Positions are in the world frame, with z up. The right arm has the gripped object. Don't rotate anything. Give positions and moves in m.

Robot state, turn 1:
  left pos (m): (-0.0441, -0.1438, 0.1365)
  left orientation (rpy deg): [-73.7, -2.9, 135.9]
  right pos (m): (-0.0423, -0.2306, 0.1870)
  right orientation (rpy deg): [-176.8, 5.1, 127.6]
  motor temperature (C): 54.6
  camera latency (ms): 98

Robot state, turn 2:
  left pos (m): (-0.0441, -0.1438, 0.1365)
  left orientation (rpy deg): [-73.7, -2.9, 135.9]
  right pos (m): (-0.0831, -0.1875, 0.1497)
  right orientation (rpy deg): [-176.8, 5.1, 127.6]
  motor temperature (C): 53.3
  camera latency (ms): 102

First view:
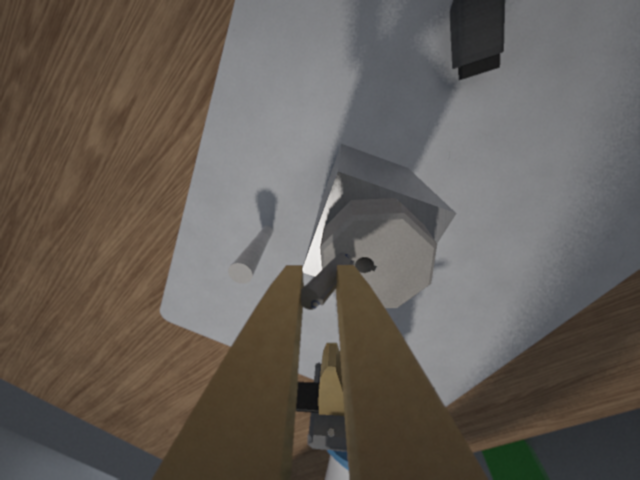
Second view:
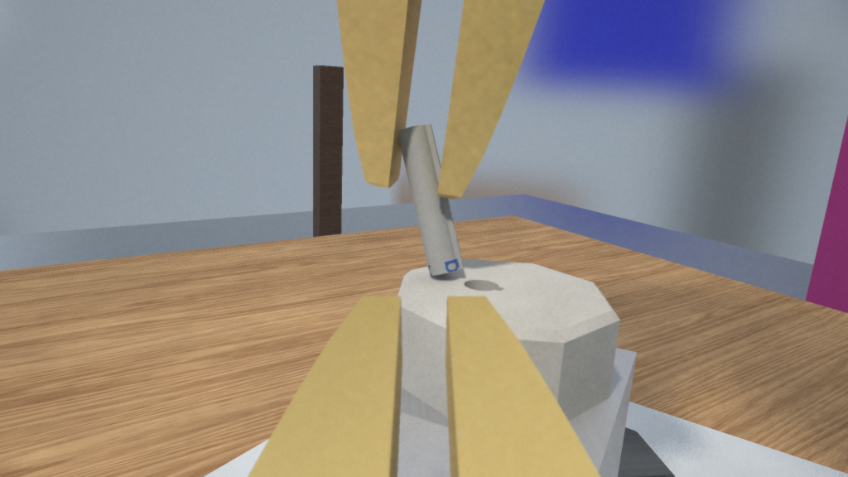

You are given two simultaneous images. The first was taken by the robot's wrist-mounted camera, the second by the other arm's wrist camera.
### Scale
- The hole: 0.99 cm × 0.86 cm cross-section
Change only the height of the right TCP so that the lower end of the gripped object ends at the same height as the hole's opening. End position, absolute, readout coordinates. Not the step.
(-0.0831, -0.1875, 0.1482)
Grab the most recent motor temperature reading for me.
53.3 C
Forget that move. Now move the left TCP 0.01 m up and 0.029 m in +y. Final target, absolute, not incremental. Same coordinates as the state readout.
(-0.0441, -0.1148, 0.1465)
